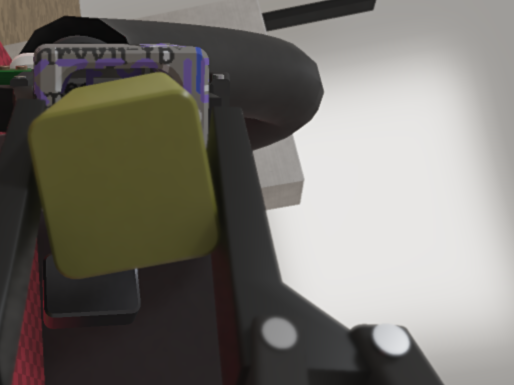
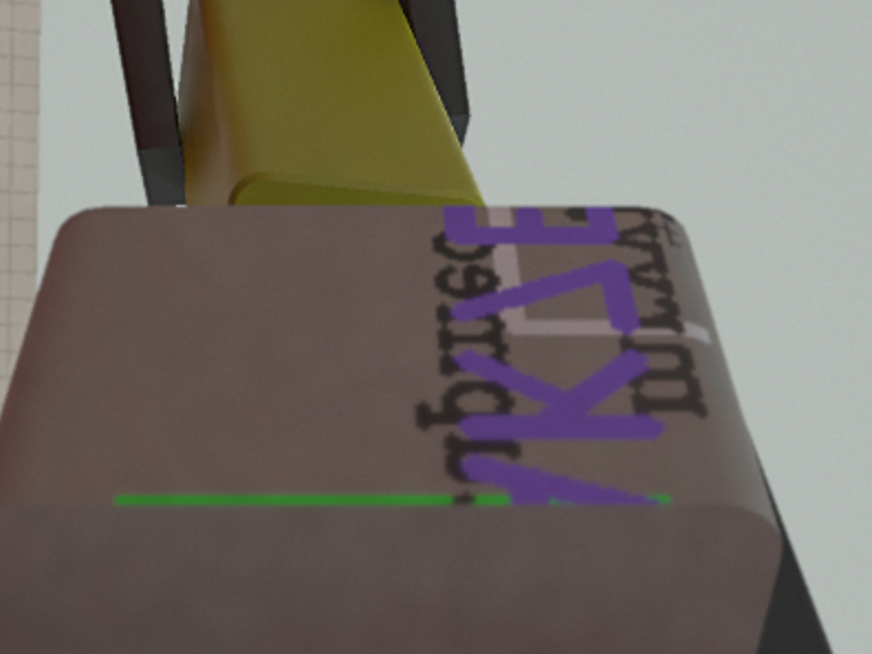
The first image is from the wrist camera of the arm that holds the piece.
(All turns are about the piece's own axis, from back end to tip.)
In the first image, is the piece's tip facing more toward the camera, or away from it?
Away

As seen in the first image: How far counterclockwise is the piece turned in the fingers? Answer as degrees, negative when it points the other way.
+13.2

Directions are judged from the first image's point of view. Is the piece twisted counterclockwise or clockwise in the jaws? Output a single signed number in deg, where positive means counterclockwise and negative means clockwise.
+13.2

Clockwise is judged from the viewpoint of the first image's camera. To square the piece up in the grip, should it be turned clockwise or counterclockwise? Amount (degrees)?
Clockwise, 13.2°
